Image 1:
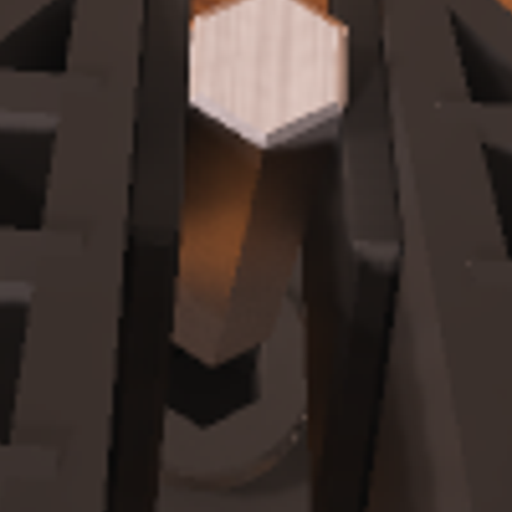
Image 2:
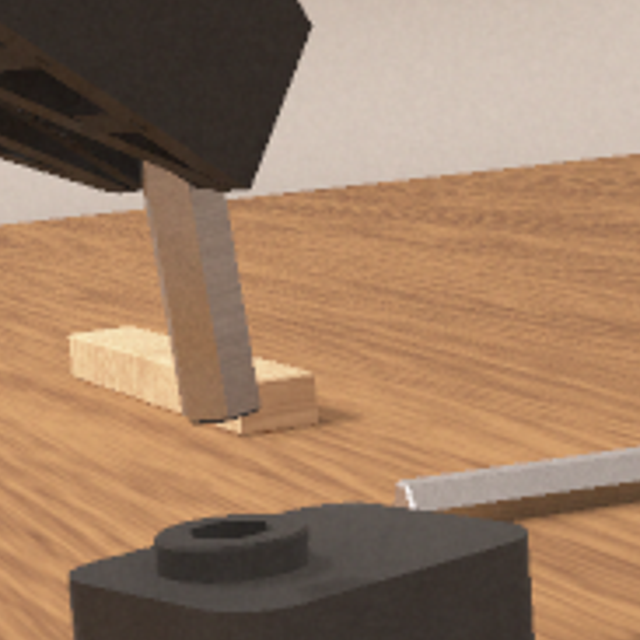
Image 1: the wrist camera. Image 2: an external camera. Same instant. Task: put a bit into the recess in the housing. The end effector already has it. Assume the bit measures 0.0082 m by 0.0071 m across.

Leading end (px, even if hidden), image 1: [216, 304]
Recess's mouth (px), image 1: [205, 363]
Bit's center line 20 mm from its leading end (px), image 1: [234, 218]
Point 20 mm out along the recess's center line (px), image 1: [225, 259]
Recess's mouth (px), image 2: [230, 529]
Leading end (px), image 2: [222, 415]
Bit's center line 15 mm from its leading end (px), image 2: [196, 262]
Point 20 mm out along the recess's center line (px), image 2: [212, 325]
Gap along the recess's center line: 11.3 mm
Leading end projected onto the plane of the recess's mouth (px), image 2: [232, 529]
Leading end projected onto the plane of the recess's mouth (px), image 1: [205, 360]
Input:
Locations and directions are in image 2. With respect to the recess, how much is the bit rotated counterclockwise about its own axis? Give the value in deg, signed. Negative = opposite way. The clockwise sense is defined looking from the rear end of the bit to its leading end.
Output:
-1
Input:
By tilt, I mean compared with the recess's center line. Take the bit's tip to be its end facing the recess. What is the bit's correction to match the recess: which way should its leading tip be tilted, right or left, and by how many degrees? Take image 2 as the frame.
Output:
Left, 5 degrees
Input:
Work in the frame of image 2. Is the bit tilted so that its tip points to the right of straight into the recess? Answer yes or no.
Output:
yes
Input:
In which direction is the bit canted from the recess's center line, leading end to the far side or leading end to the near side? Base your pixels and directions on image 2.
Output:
Far side
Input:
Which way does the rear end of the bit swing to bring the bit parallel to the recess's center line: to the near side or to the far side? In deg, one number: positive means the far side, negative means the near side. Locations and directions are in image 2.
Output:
3
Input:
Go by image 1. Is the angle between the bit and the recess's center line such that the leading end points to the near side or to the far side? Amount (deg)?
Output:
6° to the far side
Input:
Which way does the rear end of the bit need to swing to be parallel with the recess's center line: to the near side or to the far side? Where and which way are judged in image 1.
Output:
Far side
